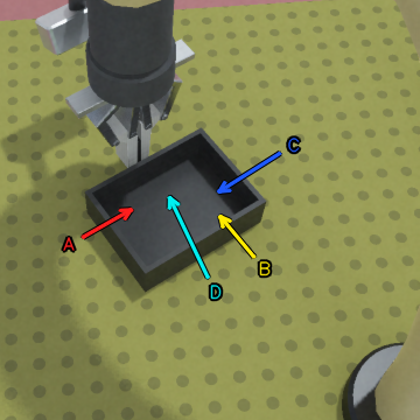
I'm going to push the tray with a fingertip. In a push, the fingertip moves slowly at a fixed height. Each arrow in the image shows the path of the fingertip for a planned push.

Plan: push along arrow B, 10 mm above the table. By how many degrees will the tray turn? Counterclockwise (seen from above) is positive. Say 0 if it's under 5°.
13

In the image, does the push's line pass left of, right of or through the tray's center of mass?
Right of it

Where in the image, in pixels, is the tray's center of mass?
[173, 210]

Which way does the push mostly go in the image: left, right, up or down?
up

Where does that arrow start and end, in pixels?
From [253, 256] to [220, 216]
